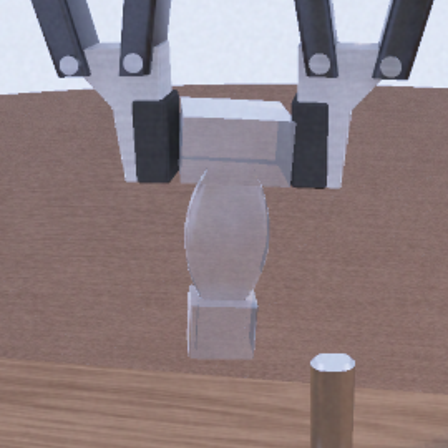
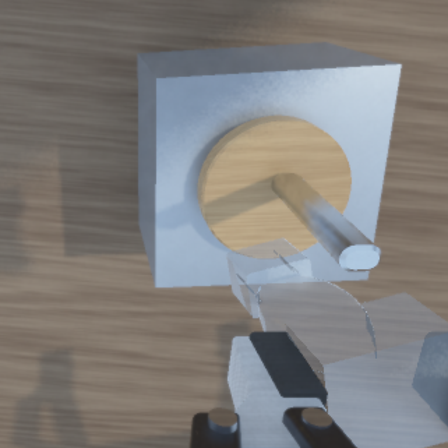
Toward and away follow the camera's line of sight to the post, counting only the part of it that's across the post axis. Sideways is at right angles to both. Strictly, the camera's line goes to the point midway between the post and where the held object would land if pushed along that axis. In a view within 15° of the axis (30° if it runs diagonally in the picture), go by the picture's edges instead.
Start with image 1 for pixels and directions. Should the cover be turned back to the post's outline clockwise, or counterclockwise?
clockwise
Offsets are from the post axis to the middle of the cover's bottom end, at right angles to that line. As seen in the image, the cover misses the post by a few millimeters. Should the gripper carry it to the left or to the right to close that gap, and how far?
To the right, 29.4 mm
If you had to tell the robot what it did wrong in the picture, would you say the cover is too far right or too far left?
I'd say it's too far left.
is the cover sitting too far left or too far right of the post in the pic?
too far left
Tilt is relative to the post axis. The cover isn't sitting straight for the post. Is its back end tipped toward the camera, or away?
Away
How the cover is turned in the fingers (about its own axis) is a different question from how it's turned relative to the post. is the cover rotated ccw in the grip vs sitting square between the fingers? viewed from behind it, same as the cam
yes
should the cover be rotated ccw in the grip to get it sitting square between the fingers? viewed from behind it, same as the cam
no
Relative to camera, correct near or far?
Near
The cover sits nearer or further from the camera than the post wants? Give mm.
Further, 2.9 mm.
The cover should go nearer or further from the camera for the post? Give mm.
Nearer, 2.9 mm.
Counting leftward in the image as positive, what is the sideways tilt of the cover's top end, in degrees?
-6.9°
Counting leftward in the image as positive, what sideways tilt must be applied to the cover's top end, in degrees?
6.9°
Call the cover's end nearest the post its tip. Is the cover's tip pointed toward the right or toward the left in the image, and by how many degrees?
Toward the left, 6.9°
